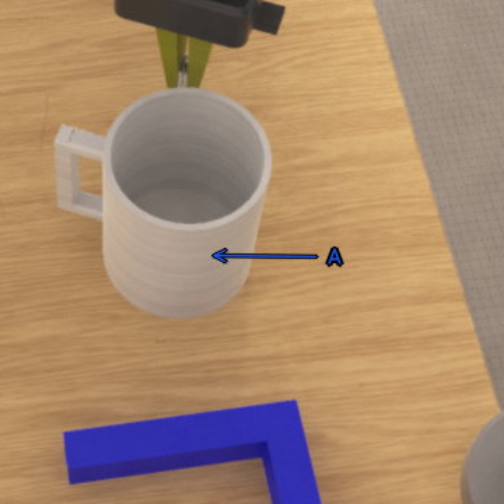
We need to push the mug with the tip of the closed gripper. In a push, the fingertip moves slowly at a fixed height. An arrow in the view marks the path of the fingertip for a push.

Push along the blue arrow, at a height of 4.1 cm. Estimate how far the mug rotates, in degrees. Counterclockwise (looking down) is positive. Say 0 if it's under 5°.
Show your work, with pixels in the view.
The push goes from (316, 256) to (214, 255).
In the view, it goes mostly left.
The center of mass is at (170, 210).
The push's line passes below the center of mass.
Pushing left, below the center of mass, turns it clockwise.
Answer: -14
